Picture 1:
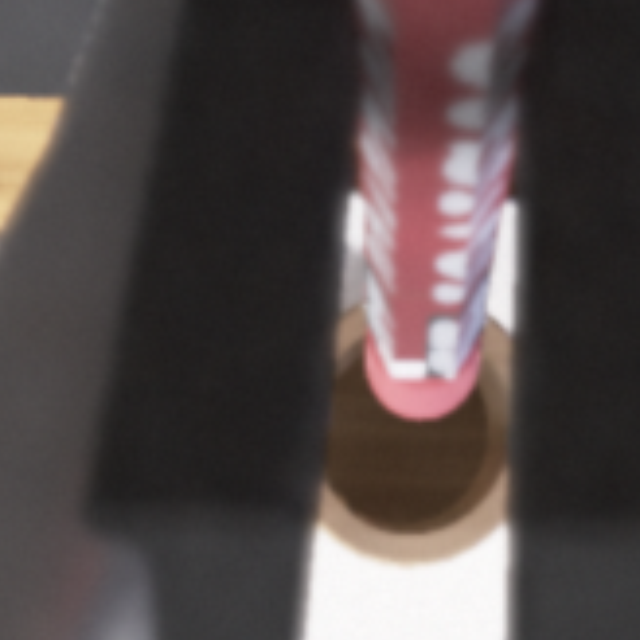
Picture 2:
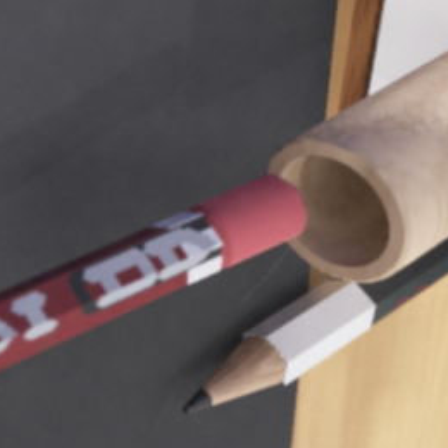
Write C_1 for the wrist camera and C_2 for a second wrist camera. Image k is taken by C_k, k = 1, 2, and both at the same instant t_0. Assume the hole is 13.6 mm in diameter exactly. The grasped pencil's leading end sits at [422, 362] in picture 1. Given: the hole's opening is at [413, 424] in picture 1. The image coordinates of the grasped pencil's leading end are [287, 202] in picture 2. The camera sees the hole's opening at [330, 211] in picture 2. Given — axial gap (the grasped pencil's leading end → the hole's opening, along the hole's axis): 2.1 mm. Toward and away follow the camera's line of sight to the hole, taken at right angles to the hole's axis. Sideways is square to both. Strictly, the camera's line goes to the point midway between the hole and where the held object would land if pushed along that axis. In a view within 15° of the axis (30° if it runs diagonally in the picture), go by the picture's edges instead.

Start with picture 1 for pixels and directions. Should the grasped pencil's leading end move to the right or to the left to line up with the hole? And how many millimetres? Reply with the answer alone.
0.4 mm left
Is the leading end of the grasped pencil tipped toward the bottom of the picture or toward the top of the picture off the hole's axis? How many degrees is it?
9° down
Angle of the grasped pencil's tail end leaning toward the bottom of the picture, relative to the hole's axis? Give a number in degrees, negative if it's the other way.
-9
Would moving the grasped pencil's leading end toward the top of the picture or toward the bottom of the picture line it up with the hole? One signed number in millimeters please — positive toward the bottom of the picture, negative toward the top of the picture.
3.9
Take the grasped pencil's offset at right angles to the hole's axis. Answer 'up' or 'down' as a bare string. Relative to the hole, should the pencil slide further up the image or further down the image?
down
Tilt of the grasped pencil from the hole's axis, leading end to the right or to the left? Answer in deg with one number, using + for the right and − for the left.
1
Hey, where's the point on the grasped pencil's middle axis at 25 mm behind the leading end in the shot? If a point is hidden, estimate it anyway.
[428, 271]
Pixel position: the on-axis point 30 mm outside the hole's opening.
[427, 415]
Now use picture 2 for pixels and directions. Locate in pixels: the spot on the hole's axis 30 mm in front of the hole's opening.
[129, 336]
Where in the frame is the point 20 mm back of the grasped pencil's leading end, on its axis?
[137, 268]
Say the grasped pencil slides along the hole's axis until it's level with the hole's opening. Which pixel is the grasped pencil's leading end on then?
[299, 194]
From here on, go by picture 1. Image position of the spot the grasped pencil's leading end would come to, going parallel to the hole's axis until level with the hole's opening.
[422, 363]
